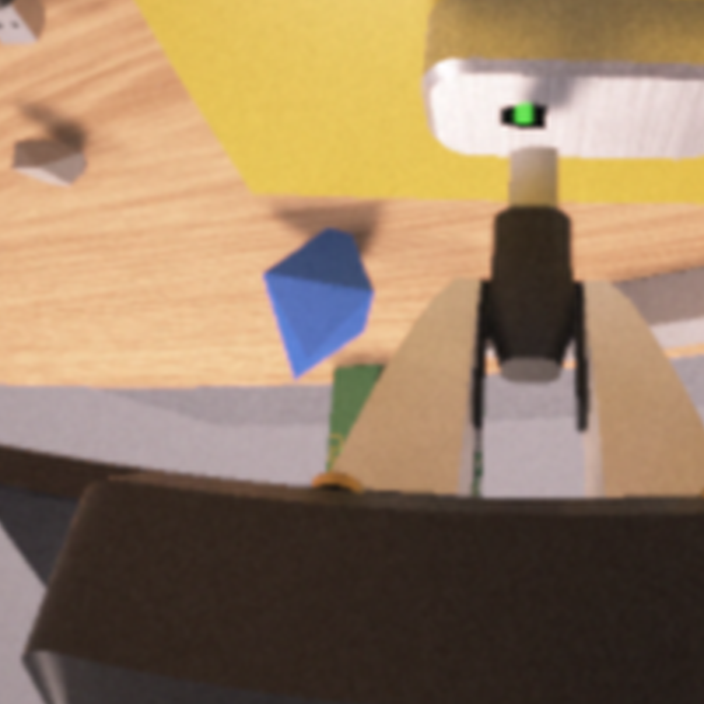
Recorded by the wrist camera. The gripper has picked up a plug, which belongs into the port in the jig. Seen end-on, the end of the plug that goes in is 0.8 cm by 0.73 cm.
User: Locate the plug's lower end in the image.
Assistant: [533, 161]

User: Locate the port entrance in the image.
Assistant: [523, 116]

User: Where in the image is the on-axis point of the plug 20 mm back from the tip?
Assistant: [531, 272]

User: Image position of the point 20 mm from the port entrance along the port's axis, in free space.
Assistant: [520, 234]

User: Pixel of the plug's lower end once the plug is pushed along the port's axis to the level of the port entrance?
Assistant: [534, 117]

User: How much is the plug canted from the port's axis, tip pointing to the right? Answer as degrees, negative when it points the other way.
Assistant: 0

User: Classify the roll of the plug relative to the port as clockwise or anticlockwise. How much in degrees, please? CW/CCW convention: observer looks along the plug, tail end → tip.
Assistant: Unclear from this view: somewhere between 26 degrees clockwise and 6 degrees anticlockwise. A closer look or another angle would help.

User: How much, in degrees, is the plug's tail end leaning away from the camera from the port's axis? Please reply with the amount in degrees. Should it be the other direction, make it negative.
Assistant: -12

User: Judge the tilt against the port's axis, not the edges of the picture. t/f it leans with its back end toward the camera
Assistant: true
